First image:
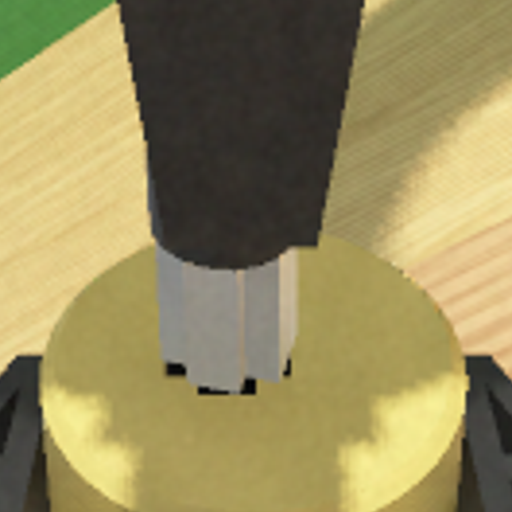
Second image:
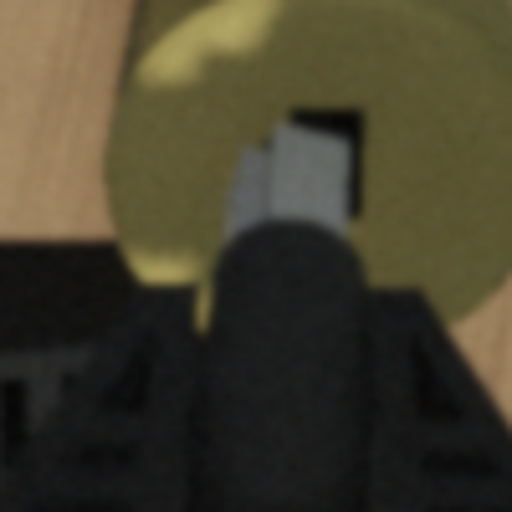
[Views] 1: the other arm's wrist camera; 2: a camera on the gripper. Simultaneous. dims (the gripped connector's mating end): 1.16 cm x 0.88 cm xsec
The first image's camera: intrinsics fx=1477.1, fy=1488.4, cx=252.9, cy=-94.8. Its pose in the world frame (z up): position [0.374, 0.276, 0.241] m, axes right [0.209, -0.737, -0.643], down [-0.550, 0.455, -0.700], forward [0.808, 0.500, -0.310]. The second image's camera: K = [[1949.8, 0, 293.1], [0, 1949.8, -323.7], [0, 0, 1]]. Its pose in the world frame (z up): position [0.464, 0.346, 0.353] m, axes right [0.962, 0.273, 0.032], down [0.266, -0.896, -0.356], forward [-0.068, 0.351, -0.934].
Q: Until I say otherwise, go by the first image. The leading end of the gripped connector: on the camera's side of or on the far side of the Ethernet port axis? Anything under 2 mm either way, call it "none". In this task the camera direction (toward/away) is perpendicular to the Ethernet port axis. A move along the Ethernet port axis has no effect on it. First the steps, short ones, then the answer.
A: The first image: tip at (229, 348), Ethernet port at (228, 350)
The second image: tip at (294, 183), Ethernet port at (325, 164)
Let g be the gap along the axis, d the offset away from the first image's camera, and s the offset to the right in the first image
s ≈ 0.1 mm
In the first image it looks 0.2 mm out along the axis: 0.73 g + 0.68 d = 0.2
In the second image it looks -2.8 mm across the axis (right is positive): 1.0 d = -2.8
Solving: g = 2.9 mm, d = -2.8 mm
Final answer: camera's side
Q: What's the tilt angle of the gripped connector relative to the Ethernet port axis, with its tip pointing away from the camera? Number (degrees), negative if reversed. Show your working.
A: If it were straight, the gripped connector would be seen about 47° from end-on
It's seen about 46° from end-on
Its tail end leans 47 - 46 = 1° towards the camera, so its tip points away from the camera
Final answer: 1
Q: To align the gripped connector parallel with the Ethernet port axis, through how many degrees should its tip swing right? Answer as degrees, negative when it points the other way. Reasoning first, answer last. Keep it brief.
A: Tip at (229, 348)
10 mm back along its center line: (227, 266)
If it were straight, that would be at (228, 265)
The difference has a component of 0.8 px left
At about 10.82 px/mm, that's 0.8 / 10.82 = 0.1 mm
Its tail end leans asin(0.1 / 10) = 1° that way, so its tip points right
Final answer: -1
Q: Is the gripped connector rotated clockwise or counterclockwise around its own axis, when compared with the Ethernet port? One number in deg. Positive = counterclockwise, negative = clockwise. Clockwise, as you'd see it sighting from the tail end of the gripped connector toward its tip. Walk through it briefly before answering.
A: Across its tip, its midline runs from (171, 337) to (288, 359)
Matched to the Ethernet port, that would run from (168, 349) to (290, 348)
So it's rolled about 15° clockwise
Final answer: -15
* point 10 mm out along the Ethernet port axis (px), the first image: (227, 269)
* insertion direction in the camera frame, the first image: [0.00, 0.90, 0.44]
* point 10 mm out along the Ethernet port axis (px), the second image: (325, 228)
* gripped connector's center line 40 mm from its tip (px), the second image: (276, 497)
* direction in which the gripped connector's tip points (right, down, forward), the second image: [0.03, -0.32, 0.95]
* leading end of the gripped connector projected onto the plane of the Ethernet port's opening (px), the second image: (295, 165)
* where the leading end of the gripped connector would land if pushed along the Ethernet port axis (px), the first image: (229, 371)
